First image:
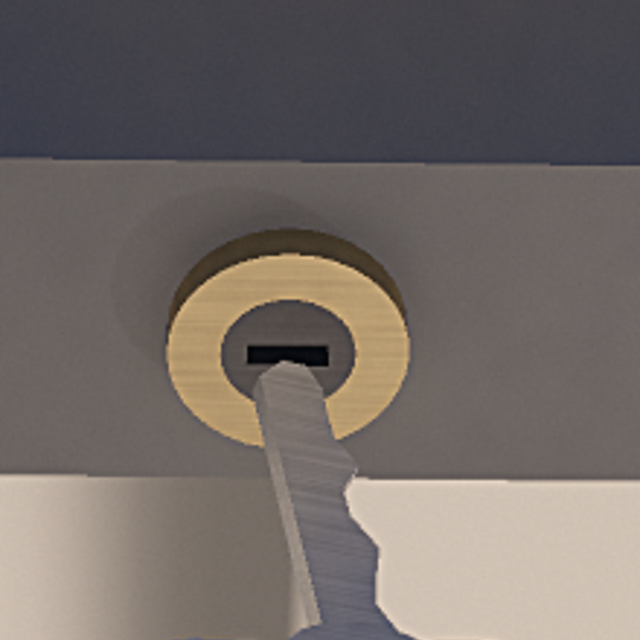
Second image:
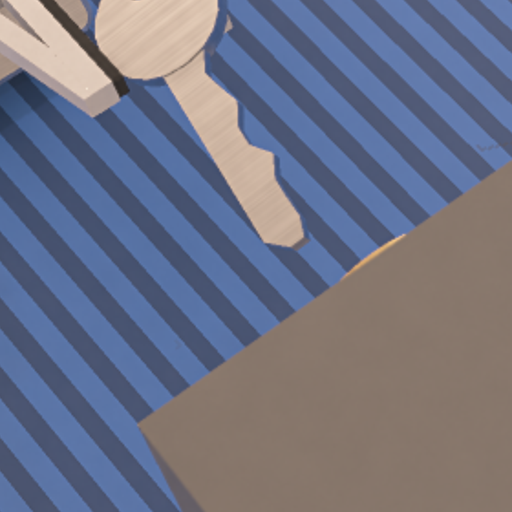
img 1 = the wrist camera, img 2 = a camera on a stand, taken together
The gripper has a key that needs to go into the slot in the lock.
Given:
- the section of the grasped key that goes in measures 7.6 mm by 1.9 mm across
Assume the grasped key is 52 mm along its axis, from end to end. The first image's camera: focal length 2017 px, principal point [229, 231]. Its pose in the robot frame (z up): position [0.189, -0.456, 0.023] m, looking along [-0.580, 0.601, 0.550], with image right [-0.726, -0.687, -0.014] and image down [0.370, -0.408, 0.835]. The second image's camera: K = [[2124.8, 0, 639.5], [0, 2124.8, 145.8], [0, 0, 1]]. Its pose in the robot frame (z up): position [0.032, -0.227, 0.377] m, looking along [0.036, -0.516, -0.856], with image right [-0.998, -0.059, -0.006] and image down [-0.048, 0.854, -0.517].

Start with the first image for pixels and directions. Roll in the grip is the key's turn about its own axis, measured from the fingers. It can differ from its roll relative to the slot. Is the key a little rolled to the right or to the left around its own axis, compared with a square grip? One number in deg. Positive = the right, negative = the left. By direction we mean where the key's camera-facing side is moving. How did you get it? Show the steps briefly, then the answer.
Across its tip, its midline runs from [278, 369] to [302, 374]
Square in the fingers, that would run from [277, 372] to [303, 370]
So it's rolled about 20° to the right
=> +20

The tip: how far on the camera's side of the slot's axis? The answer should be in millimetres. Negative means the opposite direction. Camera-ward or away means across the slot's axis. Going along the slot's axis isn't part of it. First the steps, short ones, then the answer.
The first image: tip at [290, 371], slot at [288, 354]
The second image: tip at [300, 243], slot at [384, 299]
Let g be the gap along the axis, d the offset away from the first image's camera, and s the offset to the right in the first image
s ≈ 0.2 mm
In the first image it looks 1.5 mm out along the axis: 0.6 g + 0.8 d = 1.5
In the second image it looks 12.7 mm out along the axis: 0.9 g + 0.41 d - 0.12 s = 12.7
Solving: g = 20.2 mm, d = -13.3 mm
=> +13.3

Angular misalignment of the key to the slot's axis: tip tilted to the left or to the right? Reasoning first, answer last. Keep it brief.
Tip at [290, 371]
30 mm back along its center line: [355, 610]
If it were straight, that would be at [300, 612]
The difference has a component of 54.1 px to the right
At about 13.18 px/mm, that's 54.1 / 13.18 = 4.1 mm
Its rear end leans asin(4.1 / 30) = 8° that way, so its tip points to the left
=> Left

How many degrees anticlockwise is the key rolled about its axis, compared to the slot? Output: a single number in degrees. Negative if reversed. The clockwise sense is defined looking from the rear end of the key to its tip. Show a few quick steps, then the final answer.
Across its tip, its midline runs from [278, 369] to [302, 374]
Matched to the slot, that would run from [277, 372] to [303, 370]
So it's rolled about 20° clockwise
=> -20
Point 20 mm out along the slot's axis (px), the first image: [293, 485]
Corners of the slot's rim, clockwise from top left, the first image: [246, 343], [330, 344], [328, 365], [246, 364]
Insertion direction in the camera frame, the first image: [0.00, -0.55, 0.84]
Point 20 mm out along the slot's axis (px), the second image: [290, 191]
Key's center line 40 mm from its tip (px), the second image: [168, 31]
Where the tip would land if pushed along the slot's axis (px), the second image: [390, 349]
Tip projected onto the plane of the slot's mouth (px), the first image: [285, 245]
